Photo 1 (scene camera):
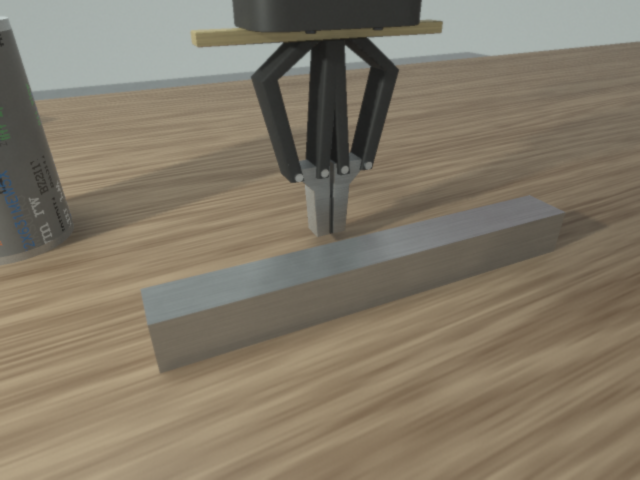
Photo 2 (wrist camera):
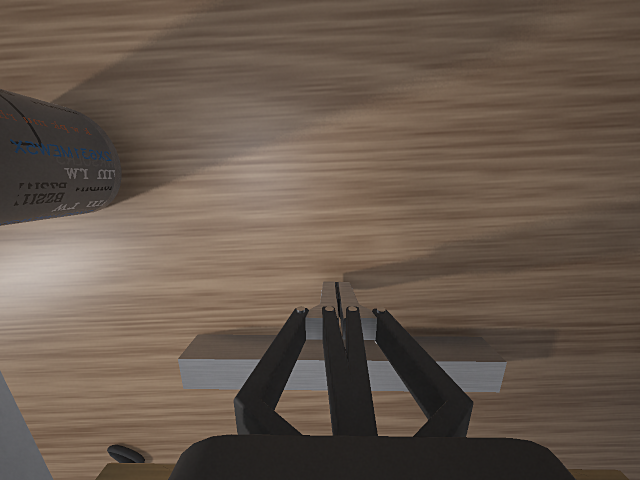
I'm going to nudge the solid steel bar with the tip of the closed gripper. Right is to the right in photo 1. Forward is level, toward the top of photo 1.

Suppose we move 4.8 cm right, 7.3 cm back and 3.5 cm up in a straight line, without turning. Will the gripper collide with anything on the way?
Yes
